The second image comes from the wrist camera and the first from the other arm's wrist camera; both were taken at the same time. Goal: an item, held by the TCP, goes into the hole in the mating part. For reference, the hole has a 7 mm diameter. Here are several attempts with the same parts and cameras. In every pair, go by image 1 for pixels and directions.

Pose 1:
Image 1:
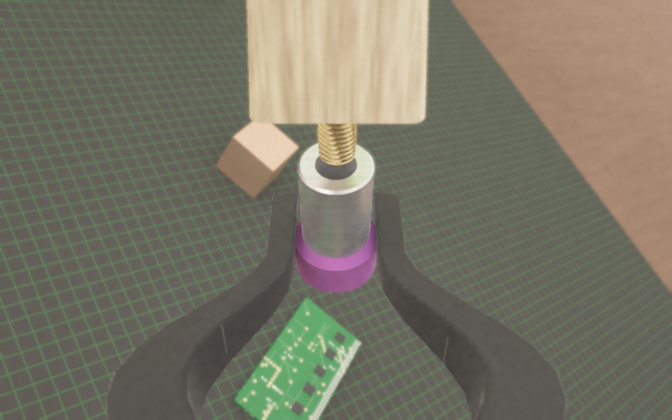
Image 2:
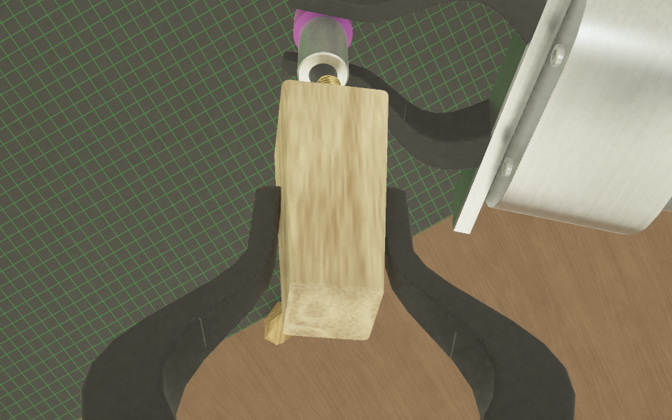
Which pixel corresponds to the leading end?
(337, 153)
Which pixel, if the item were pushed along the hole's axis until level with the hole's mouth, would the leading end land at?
(337, 170)
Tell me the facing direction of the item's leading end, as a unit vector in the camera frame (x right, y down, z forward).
[0.00, 0.65, 0.76]

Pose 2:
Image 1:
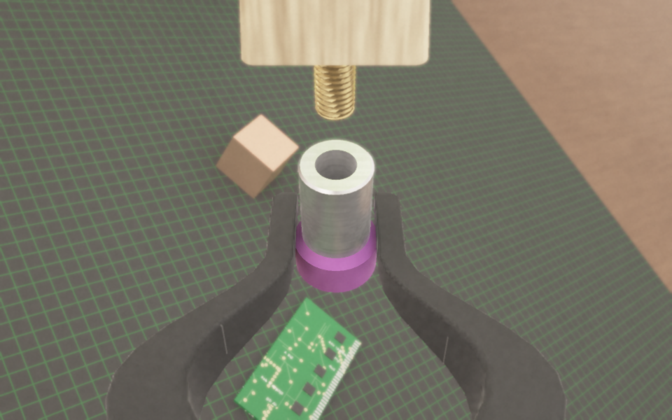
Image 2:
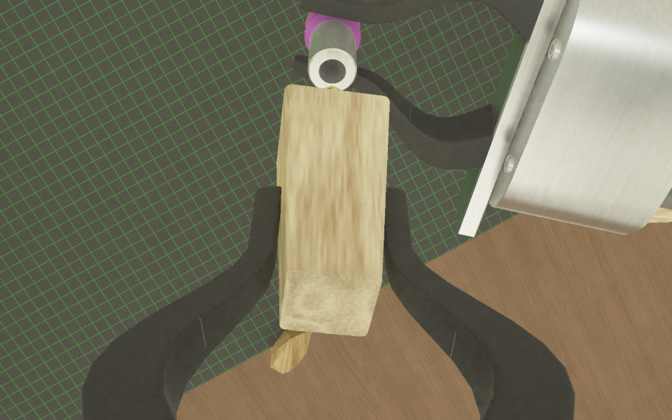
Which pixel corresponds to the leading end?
(334, 108)
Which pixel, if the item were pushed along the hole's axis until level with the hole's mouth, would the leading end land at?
(335, 164)
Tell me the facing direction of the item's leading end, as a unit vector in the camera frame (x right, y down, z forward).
[0.00, 0.65, 0.76]

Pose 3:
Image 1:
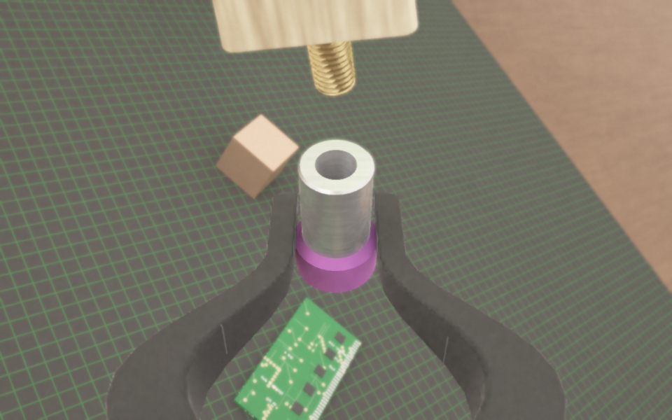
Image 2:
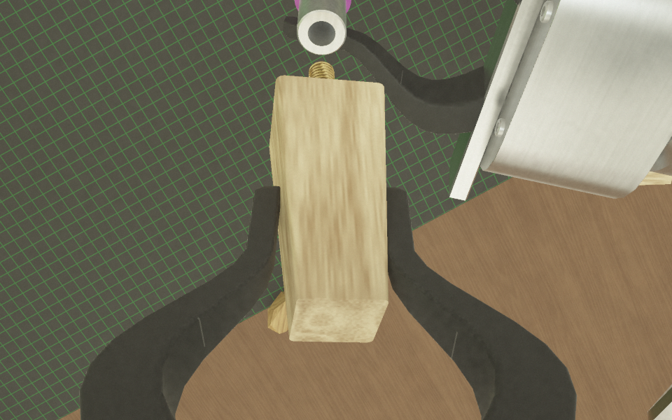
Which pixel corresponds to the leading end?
(335, 82)
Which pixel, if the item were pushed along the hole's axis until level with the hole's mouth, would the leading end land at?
(335, 165)
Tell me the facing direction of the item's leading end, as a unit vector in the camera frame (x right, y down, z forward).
[0.12, 0.59, 0.80]

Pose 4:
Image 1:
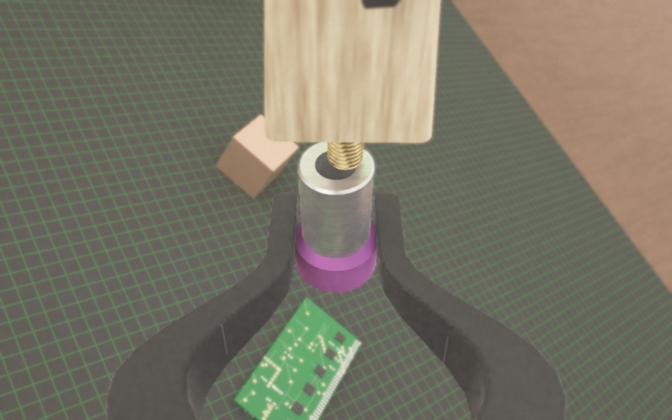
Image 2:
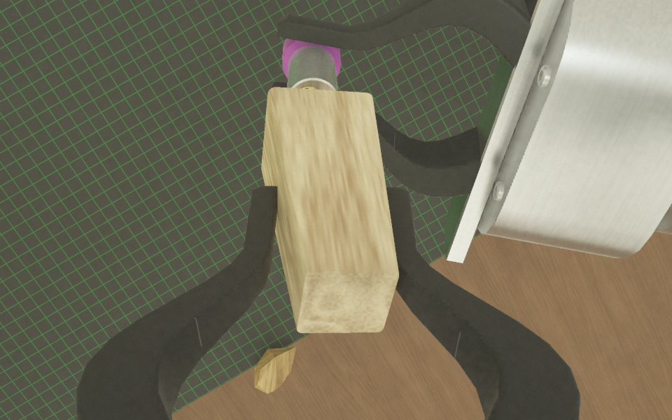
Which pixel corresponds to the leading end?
(345, 157)
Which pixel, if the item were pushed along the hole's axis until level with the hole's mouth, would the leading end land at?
(345, 159)
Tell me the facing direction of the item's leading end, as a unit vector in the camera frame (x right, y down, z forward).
[-0.01, 0.59, 0.81]

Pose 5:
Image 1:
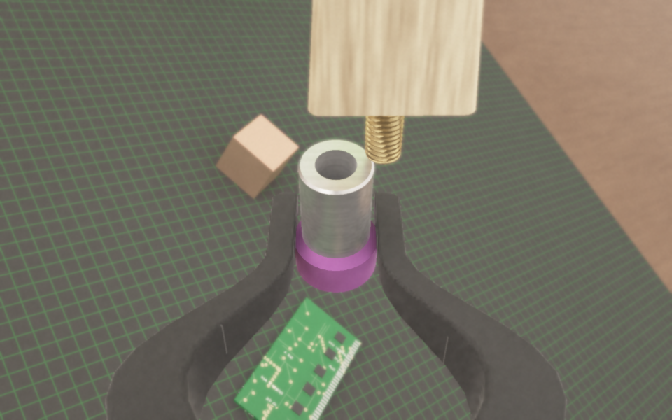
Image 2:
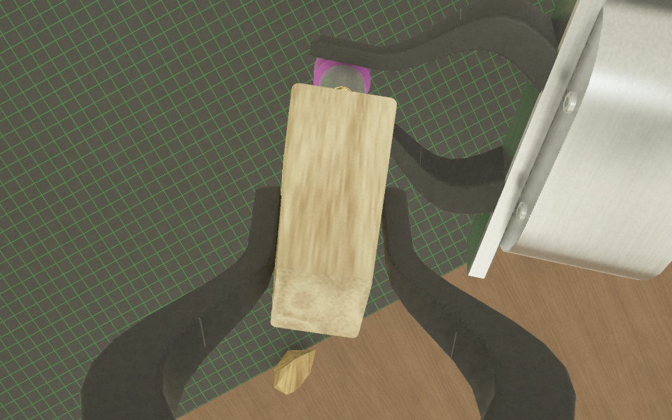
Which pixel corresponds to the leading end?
(382, 153)
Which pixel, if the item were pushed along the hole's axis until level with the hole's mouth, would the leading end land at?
(382, 158)
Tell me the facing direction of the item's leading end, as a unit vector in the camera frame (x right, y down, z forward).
[0.01, 0.70, 0.71]

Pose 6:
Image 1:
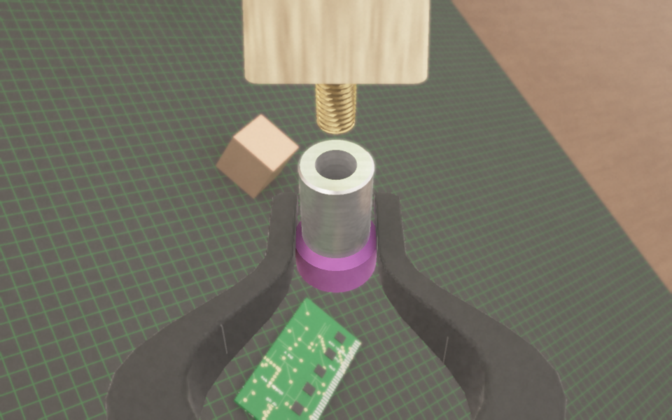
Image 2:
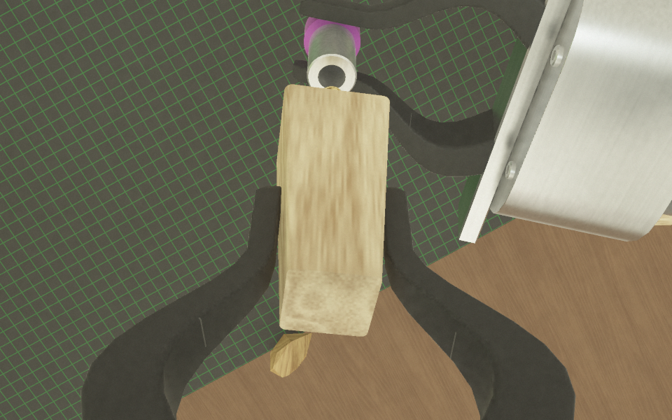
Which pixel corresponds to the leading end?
(335, 122)
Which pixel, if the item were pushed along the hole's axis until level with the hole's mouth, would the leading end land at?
(335, 164)
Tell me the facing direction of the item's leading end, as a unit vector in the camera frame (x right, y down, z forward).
[0.00, 0.65, 0.76]
